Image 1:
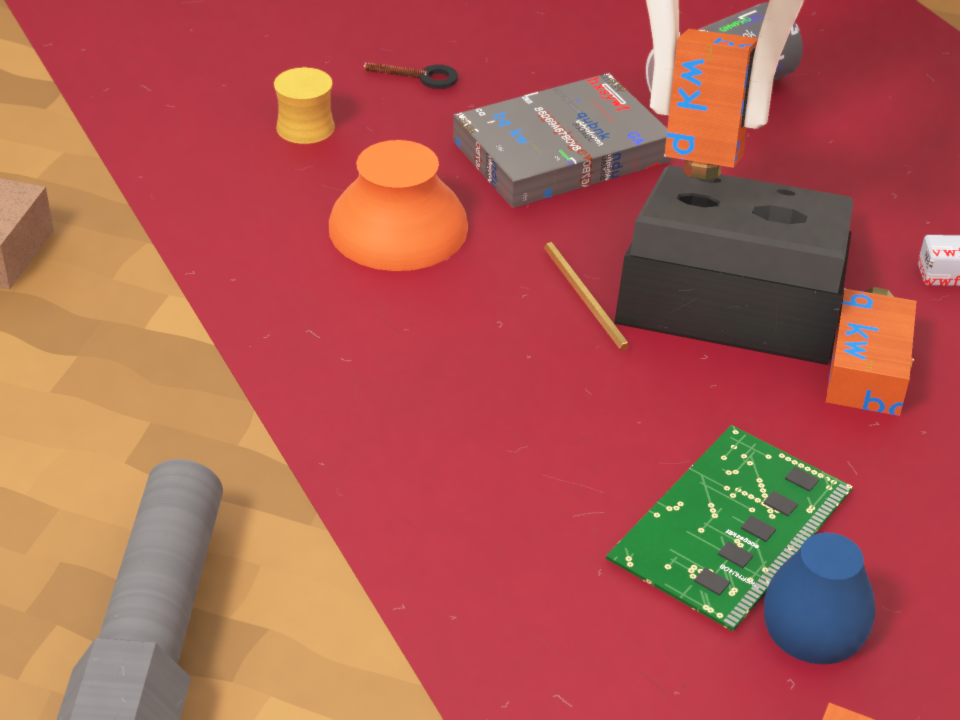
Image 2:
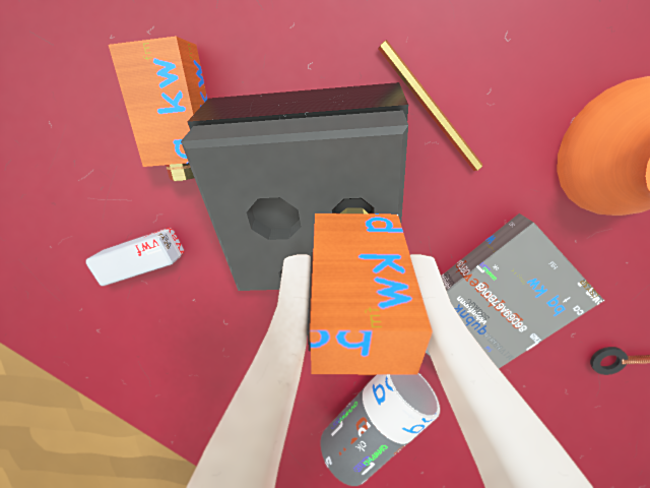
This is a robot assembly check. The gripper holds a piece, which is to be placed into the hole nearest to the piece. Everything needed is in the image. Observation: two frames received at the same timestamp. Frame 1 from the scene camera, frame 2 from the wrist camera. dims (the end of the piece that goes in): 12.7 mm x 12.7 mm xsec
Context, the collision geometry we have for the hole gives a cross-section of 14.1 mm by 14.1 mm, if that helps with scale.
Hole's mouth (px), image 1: (698, 200)
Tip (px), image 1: (701, 174)
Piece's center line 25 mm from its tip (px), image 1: (709, 107)
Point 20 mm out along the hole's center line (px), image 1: (707, 148)
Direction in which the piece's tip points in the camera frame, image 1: [-0.06, 0.91, 0.41]
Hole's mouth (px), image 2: (353, 215)
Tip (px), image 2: (353, 223)
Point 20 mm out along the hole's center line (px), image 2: (354, 252)
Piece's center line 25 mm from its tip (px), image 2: (359, 275)
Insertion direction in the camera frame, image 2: [0.04, -0.66, 0.75]
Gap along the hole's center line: 11.5 mm
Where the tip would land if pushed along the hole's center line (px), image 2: (352, 203)
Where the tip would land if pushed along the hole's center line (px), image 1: (696, 204)
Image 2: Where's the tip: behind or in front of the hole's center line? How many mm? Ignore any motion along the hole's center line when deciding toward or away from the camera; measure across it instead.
5.4 mm in front
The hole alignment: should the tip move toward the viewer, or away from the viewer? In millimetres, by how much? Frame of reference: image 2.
5.4 mm away
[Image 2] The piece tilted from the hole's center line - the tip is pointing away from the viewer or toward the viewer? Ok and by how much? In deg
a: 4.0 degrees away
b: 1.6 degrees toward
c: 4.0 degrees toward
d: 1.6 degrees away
d
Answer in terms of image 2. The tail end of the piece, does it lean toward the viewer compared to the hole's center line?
Yes
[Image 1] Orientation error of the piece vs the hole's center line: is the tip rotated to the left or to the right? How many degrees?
2.6 degrees right
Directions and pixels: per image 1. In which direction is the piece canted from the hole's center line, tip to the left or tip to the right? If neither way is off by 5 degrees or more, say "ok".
ok
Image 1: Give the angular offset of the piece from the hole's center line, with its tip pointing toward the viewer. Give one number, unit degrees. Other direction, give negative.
-1.4
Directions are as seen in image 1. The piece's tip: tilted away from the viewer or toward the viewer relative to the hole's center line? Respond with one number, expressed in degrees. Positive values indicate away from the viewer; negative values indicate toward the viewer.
1.4
